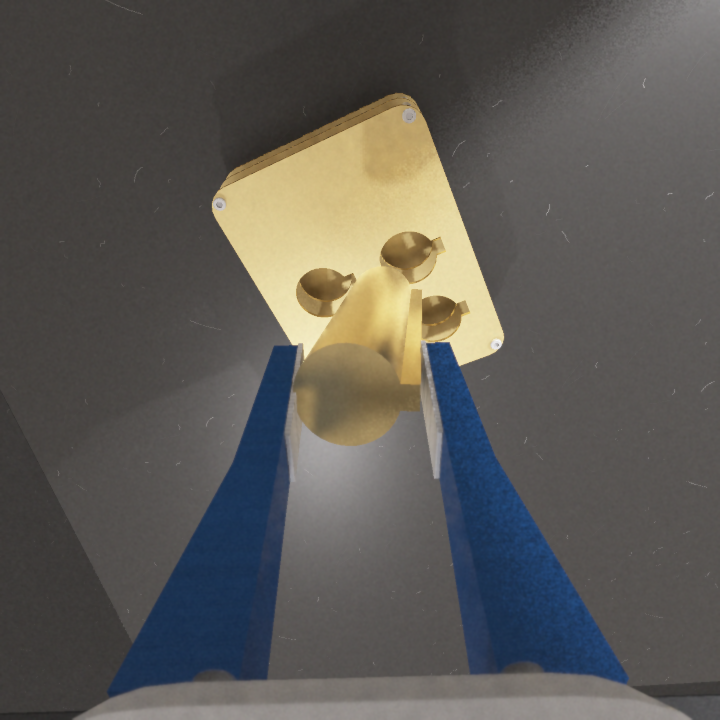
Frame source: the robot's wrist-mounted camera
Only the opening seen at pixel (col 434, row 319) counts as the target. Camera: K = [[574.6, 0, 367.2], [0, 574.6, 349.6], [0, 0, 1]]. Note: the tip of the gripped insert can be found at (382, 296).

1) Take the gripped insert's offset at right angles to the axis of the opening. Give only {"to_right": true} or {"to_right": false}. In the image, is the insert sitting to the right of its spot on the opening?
{"to_right": false}
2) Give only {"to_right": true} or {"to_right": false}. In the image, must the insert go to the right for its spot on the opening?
{"to_right": true}
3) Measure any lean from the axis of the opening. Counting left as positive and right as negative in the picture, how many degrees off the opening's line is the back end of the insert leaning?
3°
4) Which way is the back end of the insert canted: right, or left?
It's canted left.
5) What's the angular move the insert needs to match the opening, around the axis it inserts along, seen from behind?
23 degrees counterclockwise
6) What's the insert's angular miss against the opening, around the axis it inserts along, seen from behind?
23 degrees clockwise
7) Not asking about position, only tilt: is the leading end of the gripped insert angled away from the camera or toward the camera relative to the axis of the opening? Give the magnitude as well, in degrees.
away, 17°
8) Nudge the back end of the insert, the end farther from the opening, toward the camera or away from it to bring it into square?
Away from it
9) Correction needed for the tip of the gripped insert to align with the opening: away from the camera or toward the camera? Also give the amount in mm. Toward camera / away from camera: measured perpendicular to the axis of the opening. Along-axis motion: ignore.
away, 36 mm
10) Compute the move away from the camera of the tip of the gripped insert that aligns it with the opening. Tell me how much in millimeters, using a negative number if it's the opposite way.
36
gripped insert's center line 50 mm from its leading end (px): (371, 325)
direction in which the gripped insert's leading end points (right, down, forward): [0.09, -0.29, 0.95]
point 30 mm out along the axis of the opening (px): (442, 351)
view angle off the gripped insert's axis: 12°
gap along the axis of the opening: 35 mm
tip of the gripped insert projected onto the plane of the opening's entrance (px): (379, 262)
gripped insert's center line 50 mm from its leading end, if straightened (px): (387, 362)
